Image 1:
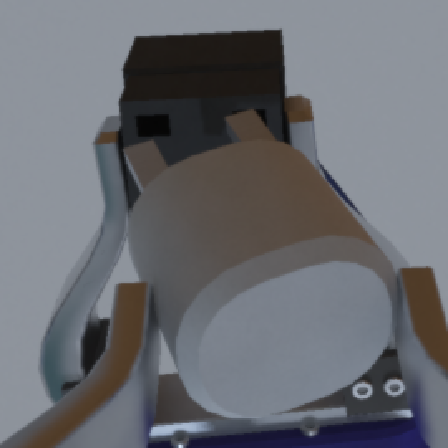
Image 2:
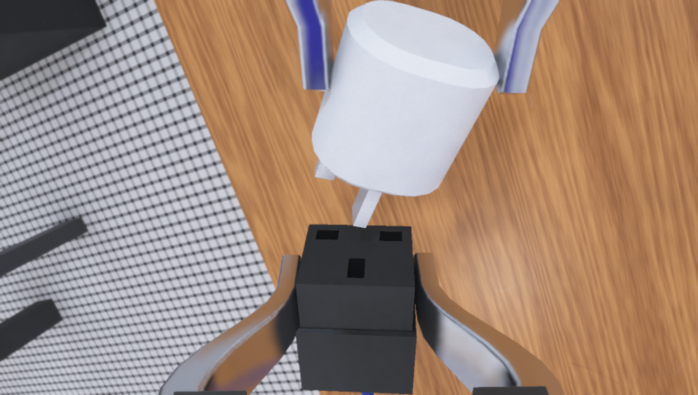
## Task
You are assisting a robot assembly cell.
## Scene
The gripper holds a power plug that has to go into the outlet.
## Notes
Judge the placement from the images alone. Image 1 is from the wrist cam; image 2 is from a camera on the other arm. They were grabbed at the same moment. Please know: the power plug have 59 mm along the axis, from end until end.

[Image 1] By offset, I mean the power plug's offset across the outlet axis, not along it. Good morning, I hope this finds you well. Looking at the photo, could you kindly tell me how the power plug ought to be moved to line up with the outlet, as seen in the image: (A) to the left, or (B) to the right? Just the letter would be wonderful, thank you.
B

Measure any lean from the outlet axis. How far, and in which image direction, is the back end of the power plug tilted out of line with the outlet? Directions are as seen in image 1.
20° to the right

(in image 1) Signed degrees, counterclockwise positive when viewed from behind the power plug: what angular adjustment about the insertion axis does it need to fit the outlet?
-7

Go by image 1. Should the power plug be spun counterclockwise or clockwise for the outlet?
Clockwise

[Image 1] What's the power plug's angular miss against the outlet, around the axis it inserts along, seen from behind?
7 degrees counterclockwise

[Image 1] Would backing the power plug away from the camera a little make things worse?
No

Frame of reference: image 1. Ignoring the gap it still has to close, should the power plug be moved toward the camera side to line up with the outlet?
No

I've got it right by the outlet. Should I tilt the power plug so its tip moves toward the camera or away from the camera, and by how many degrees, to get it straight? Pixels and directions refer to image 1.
Tip away from the camera, 4°

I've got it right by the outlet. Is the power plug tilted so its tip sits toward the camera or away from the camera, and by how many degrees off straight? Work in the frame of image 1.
Tip toward the camera, 4°

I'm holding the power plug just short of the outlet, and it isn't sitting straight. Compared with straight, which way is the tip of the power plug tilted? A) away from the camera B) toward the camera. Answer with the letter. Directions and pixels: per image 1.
B
